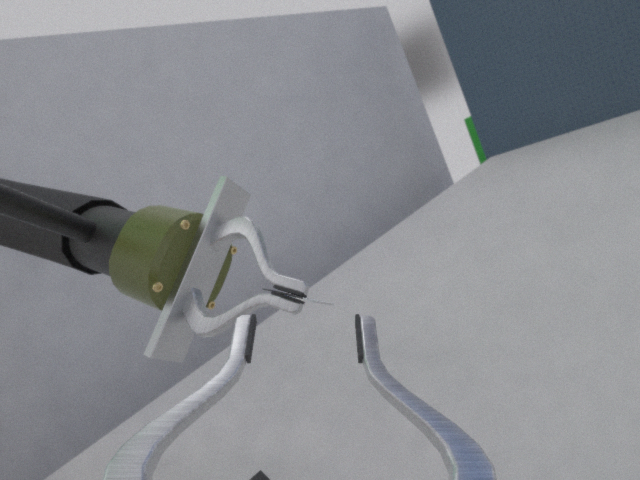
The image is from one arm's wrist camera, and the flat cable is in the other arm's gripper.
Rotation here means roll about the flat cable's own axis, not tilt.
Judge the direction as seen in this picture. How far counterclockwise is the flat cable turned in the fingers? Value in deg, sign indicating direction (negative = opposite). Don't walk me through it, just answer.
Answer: 10.4
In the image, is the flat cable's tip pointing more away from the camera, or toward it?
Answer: toward
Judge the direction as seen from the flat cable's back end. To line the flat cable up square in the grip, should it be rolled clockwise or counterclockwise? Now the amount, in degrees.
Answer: 10.4 deg counterclockwise
